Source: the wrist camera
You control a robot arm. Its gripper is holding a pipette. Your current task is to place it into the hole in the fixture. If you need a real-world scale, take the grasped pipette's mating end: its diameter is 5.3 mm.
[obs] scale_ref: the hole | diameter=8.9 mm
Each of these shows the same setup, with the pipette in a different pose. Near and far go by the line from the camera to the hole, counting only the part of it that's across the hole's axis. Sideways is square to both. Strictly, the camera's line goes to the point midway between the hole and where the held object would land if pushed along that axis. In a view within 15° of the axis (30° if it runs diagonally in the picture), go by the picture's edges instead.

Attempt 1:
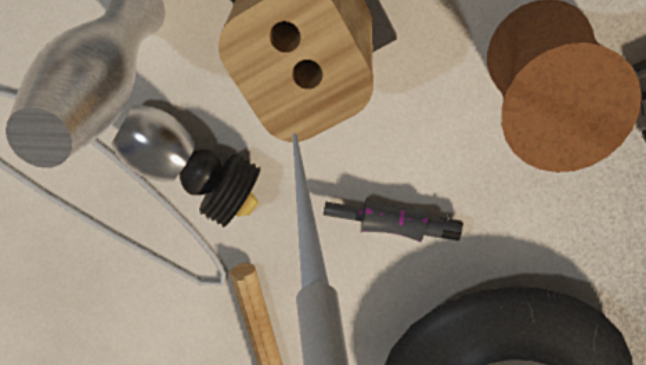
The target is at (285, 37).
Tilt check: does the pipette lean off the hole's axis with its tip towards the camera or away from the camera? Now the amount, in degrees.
Towards, 10°
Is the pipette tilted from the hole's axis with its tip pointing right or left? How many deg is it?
Left, 11°
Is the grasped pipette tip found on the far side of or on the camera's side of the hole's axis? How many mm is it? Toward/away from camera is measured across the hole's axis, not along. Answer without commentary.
Far side, 0.3 mm
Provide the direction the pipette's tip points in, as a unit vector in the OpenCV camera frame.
[-0.11, -0.74, 0.66]
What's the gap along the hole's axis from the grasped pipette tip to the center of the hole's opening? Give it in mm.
60.4 mm

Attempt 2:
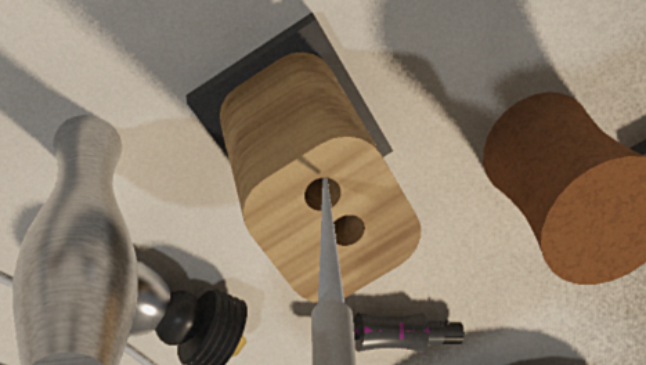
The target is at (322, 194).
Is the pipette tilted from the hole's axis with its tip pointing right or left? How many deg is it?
Right, 11°
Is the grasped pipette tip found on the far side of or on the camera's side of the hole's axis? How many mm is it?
Camera's side, 4.1 mm
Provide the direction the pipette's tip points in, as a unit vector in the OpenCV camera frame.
[-0.03, -0.64, 0.77]
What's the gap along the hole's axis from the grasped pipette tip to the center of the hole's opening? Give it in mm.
1.4 mm

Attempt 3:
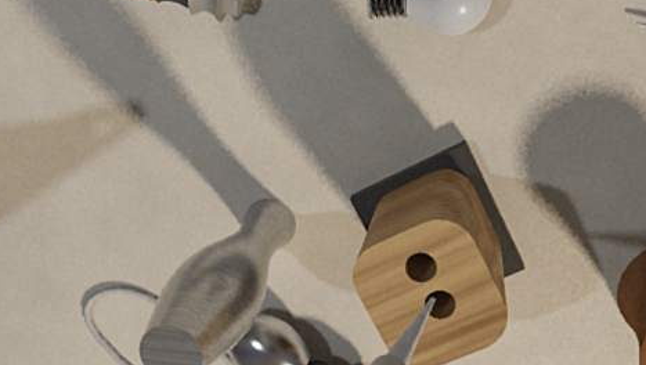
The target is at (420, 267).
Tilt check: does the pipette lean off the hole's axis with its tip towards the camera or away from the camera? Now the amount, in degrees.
Away, 5°
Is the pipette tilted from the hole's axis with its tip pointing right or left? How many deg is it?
Right, 8°
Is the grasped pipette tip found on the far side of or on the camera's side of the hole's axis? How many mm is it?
Camera's side, 2.4 mm
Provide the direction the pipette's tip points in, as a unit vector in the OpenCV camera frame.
[0.29, -0.29, 0.91]
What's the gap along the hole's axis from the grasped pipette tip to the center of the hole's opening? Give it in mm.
27.1 mm

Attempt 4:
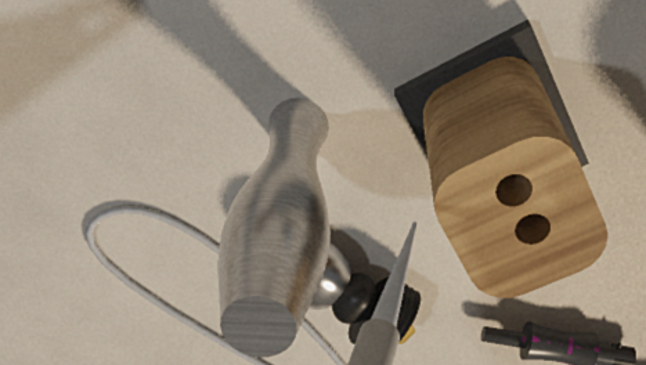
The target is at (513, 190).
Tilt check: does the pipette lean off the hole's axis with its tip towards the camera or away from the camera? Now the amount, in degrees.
Away, 6°
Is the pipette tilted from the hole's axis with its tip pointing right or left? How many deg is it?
Right, 9°
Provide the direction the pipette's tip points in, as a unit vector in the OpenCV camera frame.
[0.23, -0.51, 0.83]
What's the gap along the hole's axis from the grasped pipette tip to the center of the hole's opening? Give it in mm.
10.8 mm

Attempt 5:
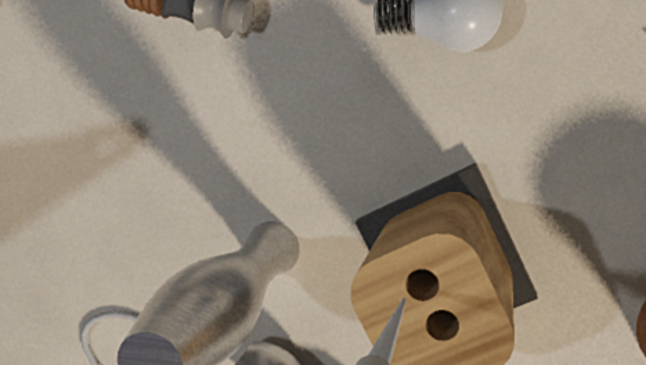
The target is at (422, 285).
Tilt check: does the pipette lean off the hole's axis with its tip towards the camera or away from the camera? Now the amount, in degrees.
Away, 1°
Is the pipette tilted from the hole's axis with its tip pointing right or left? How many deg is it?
Right, 1°
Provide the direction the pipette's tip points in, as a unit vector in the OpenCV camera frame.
[0.21, -0.29, 0.93]
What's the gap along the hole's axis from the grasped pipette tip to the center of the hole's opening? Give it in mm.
13.2 mm

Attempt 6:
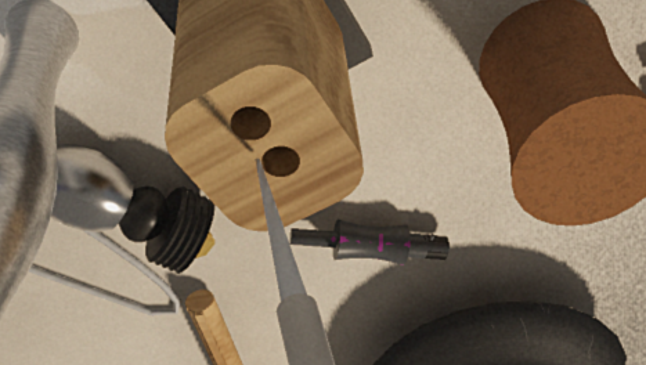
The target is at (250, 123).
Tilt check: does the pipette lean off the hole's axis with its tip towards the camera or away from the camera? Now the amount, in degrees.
Away, 4°
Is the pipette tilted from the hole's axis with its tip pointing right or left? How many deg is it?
Left, 8°
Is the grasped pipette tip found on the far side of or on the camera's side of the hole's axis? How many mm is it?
Far side, 8.6 mm
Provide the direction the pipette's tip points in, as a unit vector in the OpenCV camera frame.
[-0.21, -0.68, 0.70]
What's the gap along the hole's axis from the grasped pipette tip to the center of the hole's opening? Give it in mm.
1.6 mm

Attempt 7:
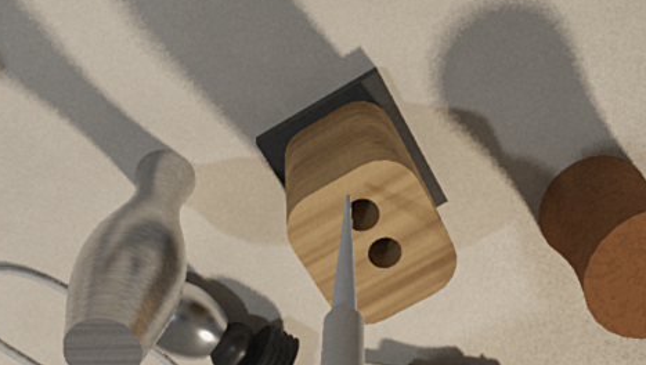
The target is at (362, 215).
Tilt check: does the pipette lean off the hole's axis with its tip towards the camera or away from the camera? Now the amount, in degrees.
Towards, 7°
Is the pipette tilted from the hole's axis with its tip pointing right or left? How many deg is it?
Right, 7°
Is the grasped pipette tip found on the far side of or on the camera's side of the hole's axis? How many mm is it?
Camera's side, 9.9 mm
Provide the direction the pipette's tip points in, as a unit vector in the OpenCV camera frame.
[0.04, -0.59, 0.81]
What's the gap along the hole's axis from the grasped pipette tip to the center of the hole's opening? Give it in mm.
10.5 mm

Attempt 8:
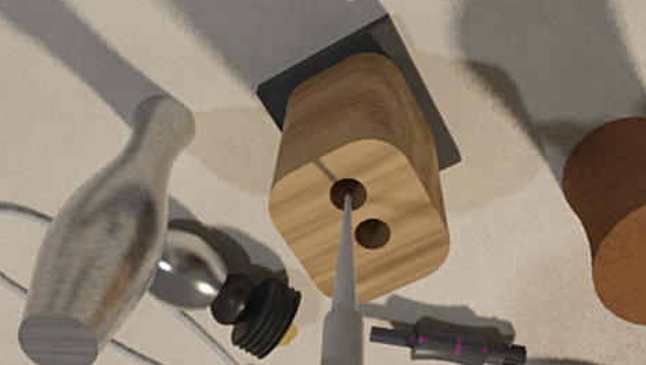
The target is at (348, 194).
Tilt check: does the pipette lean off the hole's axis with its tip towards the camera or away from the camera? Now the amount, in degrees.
0°
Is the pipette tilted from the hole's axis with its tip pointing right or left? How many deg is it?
0°
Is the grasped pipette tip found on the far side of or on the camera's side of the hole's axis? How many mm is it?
0.0 mm
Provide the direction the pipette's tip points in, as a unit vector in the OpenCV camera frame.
[0.04, -0.59, 0.81]
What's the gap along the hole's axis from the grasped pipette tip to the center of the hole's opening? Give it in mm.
0.7 mm
